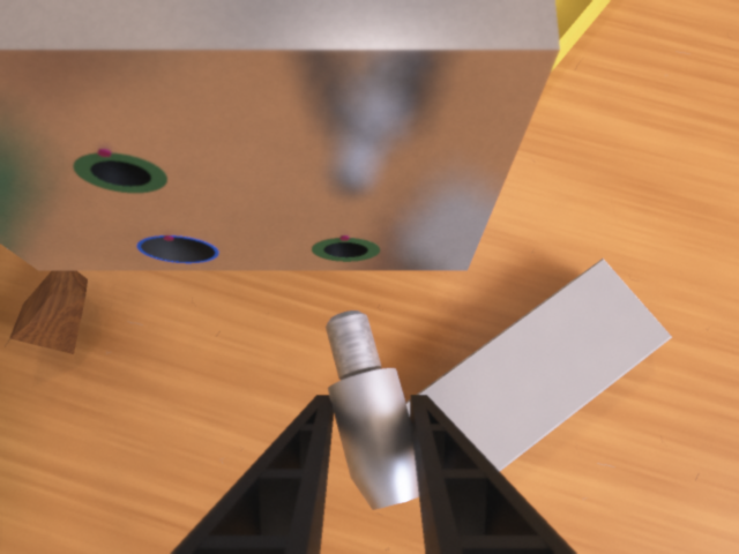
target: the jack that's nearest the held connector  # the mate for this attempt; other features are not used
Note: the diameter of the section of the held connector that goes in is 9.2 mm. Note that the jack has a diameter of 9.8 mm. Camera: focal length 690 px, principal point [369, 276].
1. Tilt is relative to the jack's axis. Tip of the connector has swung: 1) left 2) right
1
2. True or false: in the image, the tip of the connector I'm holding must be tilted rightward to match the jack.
True
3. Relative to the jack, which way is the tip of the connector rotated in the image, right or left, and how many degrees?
Left, 15.5 degrees
